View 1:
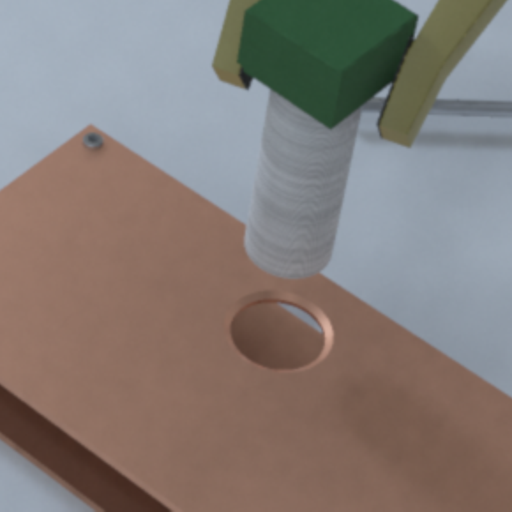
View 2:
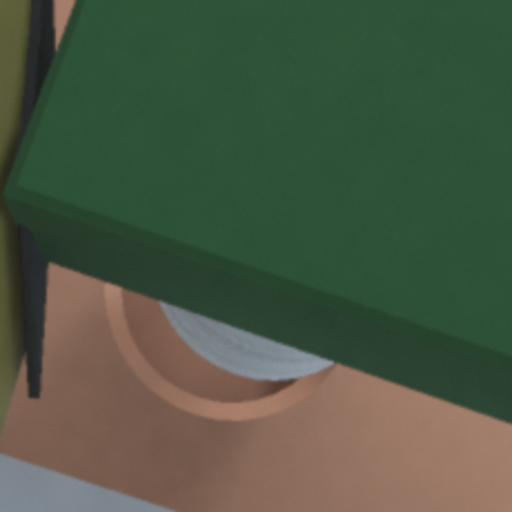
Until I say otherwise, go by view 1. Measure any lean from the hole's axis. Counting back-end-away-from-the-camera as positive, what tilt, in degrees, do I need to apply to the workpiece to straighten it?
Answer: 2 degrees

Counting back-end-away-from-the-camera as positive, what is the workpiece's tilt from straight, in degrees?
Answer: -2 degrees

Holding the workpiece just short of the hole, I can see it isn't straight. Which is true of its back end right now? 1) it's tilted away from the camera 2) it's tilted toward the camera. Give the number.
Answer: 2

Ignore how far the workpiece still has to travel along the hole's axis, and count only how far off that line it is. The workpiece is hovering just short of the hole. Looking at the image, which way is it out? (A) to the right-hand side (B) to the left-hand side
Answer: B

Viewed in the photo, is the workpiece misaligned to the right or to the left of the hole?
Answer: Left
